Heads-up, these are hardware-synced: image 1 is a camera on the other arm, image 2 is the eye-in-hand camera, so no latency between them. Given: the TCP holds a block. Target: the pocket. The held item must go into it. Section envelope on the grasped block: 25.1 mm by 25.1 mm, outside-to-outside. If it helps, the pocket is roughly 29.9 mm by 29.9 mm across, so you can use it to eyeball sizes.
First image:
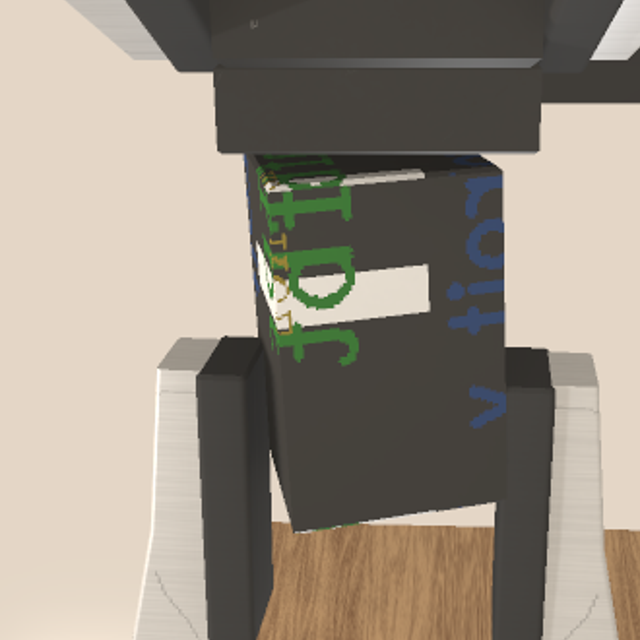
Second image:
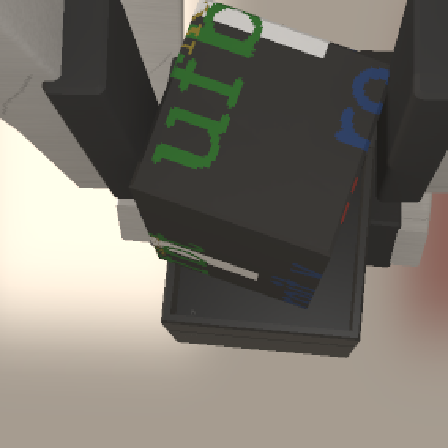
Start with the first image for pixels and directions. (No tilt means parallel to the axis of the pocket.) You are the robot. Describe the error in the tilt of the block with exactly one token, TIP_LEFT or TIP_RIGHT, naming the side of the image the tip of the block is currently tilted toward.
TIP_LEFT

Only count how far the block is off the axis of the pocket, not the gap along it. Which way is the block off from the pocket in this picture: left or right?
left

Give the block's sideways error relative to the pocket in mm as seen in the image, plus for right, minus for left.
-2.1 mm

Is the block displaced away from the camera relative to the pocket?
No
